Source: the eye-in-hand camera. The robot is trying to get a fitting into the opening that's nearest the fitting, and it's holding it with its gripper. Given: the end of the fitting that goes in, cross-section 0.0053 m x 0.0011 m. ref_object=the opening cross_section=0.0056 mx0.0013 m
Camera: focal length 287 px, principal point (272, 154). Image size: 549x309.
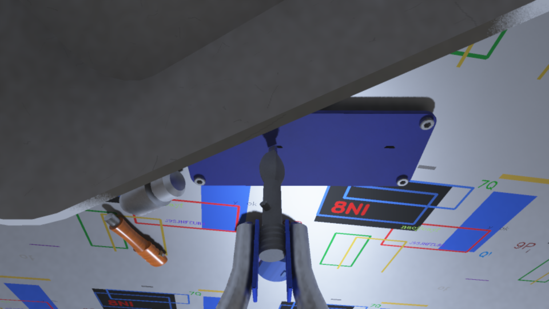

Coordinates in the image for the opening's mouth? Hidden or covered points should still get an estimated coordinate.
(277, 146)
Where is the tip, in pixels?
(272, 147)
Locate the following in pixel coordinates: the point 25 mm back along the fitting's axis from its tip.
(272, 182)
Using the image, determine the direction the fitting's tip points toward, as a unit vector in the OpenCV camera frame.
[0.00, -0.65, 0.76]
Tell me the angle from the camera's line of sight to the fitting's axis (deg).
39
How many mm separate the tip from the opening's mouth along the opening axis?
0.8 mm
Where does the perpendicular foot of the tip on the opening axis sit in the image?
(277, 147)
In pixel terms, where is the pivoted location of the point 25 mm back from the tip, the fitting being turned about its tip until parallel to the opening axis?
(271, 182)
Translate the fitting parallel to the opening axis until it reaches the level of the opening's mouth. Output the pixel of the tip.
(272, 146)
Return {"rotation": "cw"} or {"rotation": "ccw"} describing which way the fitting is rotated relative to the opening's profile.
{"rotation": "ccw"}
